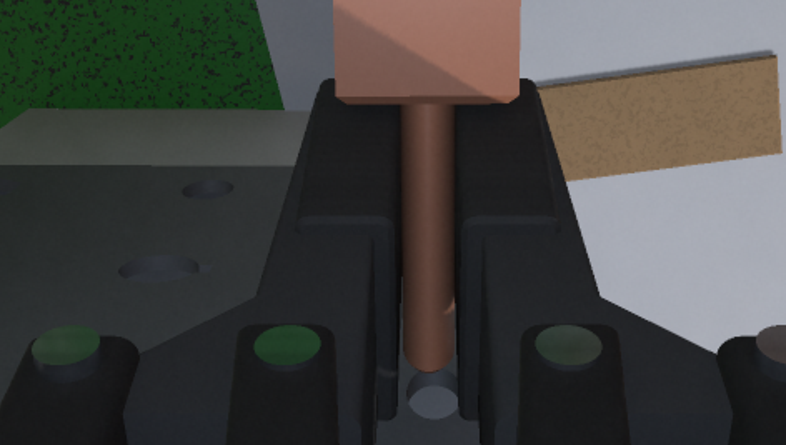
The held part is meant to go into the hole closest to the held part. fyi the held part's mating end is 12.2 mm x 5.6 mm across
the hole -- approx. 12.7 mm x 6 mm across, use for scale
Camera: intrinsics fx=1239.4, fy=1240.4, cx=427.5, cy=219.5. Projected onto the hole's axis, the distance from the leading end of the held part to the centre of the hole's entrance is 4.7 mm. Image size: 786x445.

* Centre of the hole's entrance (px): (434, 392)
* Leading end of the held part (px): (428, 350)
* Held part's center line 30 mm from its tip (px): (427, 75)
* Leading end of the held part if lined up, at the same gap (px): (434, 352)
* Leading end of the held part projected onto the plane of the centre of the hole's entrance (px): (428, 389)
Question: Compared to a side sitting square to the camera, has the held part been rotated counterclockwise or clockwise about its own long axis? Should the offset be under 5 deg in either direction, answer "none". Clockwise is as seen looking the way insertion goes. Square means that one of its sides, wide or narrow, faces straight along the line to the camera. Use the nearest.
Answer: none
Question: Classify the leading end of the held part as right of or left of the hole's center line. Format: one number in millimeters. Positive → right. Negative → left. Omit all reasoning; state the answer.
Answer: -0.6
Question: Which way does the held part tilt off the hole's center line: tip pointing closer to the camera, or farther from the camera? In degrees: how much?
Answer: Farther, 1 deg
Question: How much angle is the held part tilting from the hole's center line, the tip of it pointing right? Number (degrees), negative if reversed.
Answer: 0
